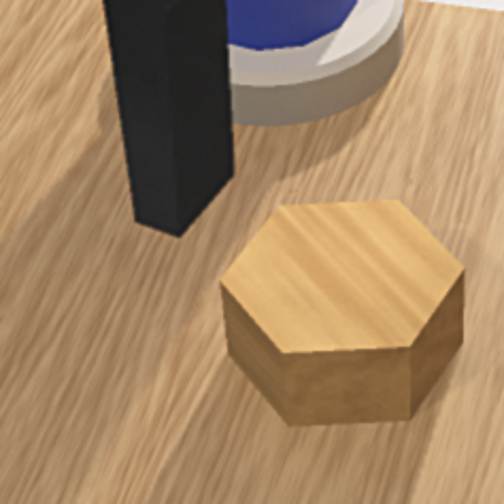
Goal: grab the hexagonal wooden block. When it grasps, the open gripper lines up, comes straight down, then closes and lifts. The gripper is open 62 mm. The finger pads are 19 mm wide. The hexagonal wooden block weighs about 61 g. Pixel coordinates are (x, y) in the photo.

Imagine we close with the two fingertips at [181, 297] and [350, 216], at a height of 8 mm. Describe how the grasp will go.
A finger catches its edge, and pushes it aside.
